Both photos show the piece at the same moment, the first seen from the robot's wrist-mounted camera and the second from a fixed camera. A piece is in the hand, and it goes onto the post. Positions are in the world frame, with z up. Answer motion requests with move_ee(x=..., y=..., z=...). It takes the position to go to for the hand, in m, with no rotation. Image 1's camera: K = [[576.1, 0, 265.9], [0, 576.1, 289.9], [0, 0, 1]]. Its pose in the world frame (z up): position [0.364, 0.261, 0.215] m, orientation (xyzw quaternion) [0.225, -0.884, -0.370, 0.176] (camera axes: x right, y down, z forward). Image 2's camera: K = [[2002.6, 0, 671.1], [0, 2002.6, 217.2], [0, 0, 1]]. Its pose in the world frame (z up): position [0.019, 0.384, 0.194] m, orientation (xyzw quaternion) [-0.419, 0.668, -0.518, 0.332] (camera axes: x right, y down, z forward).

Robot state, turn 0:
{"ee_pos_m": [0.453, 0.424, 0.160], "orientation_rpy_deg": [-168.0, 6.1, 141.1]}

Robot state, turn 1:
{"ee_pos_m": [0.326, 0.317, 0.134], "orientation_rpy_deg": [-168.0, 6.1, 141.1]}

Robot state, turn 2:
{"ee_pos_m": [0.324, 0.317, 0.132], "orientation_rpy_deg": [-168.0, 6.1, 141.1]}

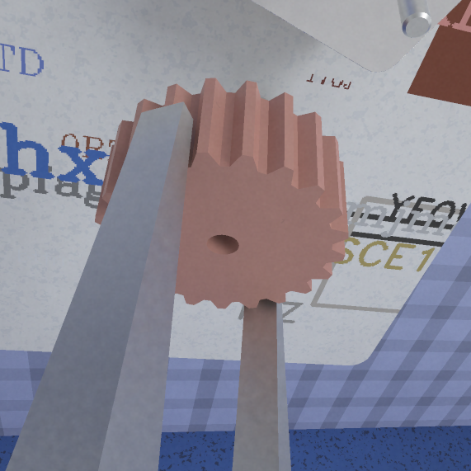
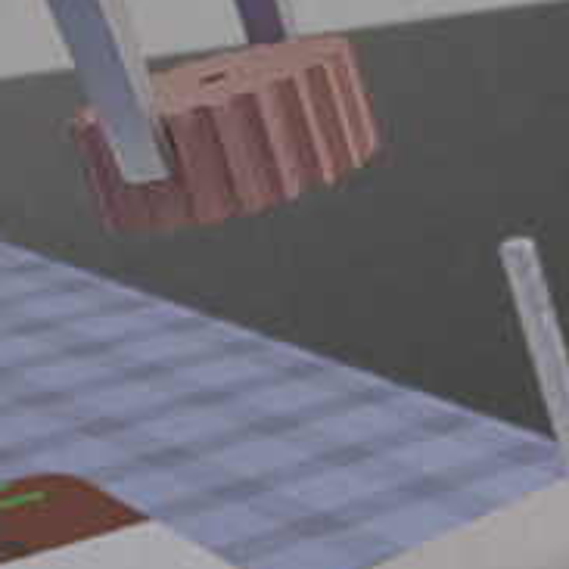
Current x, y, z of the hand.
[0.324, 0.317, 0.132]
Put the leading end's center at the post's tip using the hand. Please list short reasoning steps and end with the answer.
Now at [0.324, 0.317, 0.132]
Move by [-0.019, -0.038, -0.010]
x: 0.324 - 0.019 = 0.305
y: 0.317 - 0.038 = 0.279
z: 0.132 - 0.010 = 0.122
Answer: move_ee(x=0.305, y=0.279, z=0.122)
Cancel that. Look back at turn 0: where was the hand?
[0.453, 0.424, 0.160]
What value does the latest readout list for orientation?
[-168.0, 6.1, 141.1]
